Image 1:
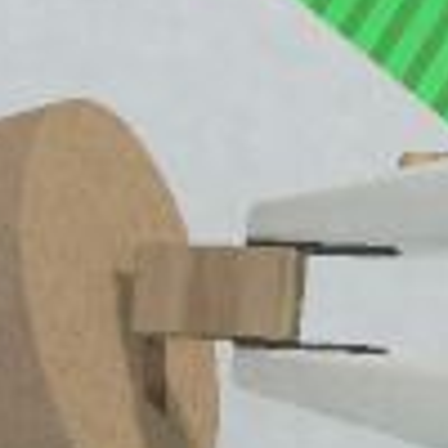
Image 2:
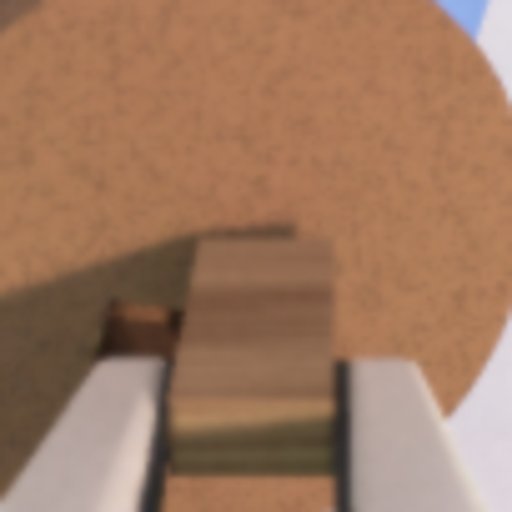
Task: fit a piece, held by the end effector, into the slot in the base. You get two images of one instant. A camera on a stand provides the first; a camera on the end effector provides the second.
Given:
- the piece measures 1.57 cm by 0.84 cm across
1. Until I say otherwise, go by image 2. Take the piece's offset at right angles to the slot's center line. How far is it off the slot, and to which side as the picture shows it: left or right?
14 mm to the right
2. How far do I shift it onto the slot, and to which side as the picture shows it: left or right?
14 mm to the left
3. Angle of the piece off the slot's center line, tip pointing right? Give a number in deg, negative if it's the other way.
14.9
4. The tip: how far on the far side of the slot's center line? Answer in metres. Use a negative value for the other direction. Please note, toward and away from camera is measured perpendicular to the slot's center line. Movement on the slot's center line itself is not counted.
-0.008
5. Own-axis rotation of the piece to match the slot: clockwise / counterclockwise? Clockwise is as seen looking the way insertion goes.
Clockwise
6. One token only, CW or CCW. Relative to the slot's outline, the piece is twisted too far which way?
CCW
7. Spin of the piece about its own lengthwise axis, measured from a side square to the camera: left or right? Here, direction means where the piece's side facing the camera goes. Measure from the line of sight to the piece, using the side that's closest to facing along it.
Left
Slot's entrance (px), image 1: (157, 364)
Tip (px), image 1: (141, 289)
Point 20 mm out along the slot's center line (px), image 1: (260, 341)
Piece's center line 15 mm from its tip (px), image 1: (220, 293)
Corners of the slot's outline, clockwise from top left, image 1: (146, 313), (168, 335), (167, 415), (145, 394)
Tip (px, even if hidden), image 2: (266, 268)
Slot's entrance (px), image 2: (168, 348)
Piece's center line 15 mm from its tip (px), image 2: (259, 348)
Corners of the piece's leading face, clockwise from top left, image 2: (204, 239), (328, 239), (328, 296), (205, 296)
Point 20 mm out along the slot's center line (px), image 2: (191, 460)
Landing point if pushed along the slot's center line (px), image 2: (261, 253)
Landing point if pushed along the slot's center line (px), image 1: (124, 293)
